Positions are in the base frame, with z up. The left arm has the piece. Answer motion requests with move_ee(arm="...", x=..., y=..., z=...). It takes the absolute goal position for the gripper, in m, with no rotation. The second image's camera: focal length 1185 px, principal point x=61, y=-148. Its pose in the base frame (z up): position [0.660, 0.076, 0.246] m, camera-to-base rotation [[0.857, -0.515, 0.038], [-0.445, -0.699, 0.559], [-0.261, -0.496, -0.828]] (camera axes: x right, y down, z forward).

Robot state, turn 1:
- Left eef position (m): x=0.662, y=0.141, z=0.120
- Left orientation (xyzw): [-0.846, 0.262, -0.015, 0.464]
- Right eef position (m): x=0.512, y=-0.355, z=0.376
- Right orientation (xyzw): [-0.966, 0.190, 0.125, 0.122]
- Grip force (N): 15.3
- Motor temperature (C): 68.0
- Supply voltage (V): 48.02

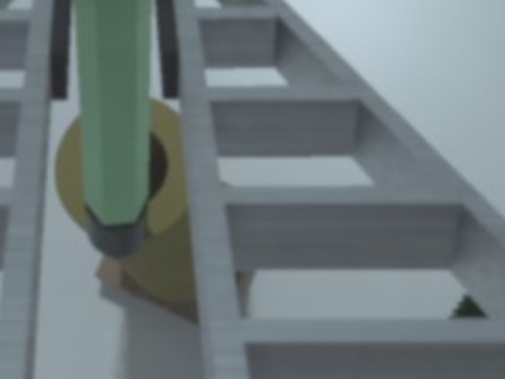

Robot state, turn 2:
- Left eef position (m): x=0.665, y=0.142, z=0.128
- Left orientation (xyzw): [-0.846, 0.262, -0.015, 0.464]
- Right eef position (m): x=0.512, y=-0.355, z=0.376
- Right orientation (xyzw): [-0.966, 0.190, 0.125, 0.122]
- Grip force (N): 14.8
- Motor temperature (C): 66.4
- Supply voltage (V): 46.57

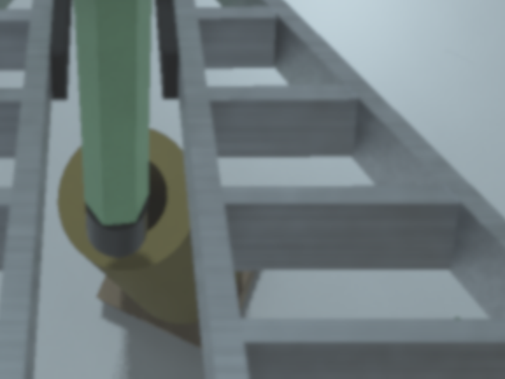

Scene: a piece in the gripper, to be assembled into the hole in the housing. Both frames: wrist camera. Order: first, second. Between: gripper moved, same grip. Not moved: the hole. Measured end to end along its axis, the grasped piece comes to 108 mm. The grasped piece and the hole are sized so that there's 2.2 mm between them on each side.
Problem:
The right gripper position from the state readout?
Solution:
x=0.512, y=-0.355, z=0.376

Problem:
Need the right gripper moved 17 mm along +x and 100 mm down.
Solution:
move_ee(arm="right", x=0.529, y=-0.355, z=0.276)

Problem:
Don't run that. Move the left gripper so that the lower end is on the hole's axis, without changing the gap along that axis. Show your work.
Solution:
Now at x=0.665, y=0.142, z=0.128
Move by x=0.003, y=0.007, z=0.000
x: 0.665 + 0.003 = 0.668
y: 0.142 + 0.007 = 0.149
z: 0.128 + 0.000 = 0.128
So: move_ee(arm="left", x=0.668, y=0.149, z=0.128)
